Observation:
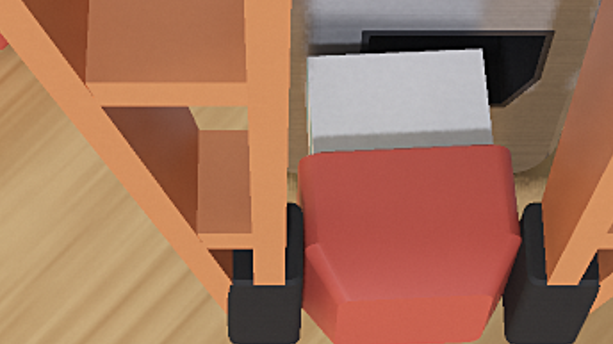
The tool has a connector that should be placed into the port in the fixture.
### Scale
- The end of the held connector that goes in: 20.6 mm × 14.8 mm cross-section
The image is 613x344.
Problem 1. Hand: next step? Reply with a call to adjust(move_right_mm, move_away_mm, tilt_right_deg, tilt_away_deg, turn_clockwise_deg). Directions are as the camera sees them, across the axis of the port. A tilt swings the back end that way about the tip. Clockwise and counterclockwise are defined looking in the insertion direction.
adjust(7.5, 1.0, -3, -1, 0)

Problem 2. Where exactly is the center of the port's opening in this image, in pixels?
(450, 70)

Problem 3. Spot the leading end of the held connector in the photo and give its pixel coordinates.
(389, 85)

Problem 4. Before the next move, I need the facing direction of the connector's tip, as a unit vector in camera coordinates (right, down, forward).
[-0.05, -0.94, 0.34]

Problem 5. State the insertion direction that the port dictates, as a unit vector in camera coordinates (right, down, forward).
[0.00, -0.94, 0.34]

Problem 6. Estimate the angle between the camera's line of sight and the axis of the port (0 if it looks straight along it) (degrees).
57°

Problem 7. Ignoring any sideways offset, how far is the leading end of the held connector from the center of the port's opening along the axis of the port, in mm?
2.3 mm
